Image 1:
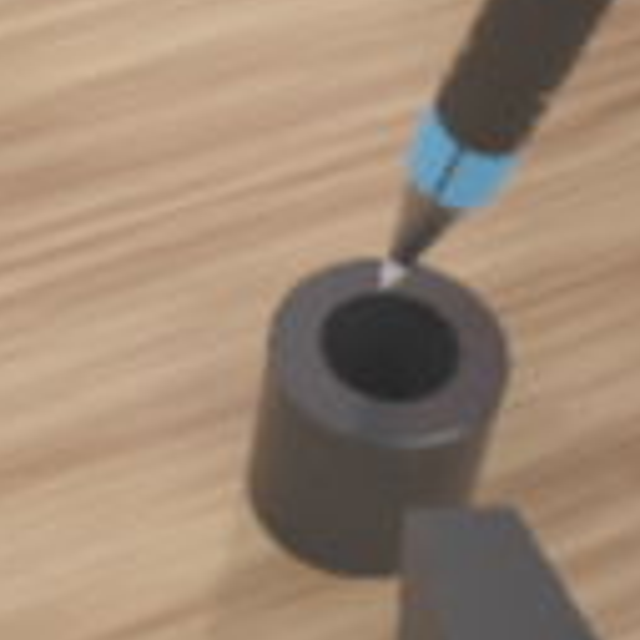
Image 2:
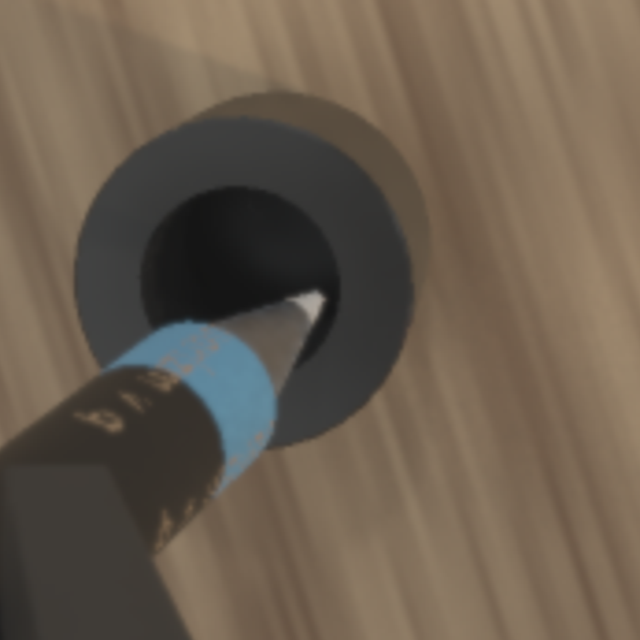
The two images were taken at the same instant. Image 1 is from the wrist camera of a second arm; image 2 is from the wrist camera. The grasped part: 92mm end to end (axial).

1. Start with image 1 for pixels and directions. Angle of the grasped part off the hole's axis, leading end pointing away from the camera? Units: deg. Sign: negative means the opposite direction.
9

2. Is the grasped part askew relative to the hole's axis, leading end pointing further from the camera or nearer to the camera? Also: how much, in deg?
9 degrees further

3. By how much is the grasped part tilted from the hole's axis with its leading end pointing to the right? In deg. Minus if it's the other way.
-10

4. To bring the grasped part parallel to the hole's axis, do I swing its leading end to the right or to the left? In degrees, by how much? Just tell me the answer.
10 degrees right

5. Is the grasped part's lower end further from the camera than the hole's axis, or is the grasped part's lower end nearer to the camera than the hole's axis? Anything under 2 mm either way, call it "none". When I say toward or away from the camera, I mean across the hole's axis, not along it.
Further

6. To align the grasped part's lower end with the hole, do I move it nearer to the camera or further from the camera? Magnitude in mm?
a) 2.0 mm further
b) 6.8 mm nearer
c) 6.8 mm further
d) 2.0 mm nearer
b
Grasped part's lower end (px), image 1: (385, 284)
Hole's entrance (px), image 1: (390, 346)
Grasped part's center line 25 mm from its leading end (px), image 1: (447, 176)
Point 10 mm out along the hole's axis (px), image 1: (402, 292)
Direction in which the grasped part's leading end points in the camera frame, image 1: [-0.17, 0.54, 0.82]
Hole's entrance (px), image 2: (238, 285)
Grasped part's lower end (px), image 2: (316, 299)
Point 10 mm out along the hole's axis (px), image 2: (221, 305)
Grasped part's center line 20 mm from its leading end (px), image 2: (235, 368)
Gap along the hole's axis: 3.4 mm
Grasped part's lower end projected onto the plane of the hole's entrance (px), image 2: (320, 292)
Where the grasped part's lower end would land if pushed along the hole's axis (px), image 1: (381, 301)

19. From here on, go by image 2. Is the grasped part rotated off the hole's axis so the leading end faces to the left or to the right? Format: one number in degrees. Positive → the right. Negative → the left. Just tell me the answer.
12
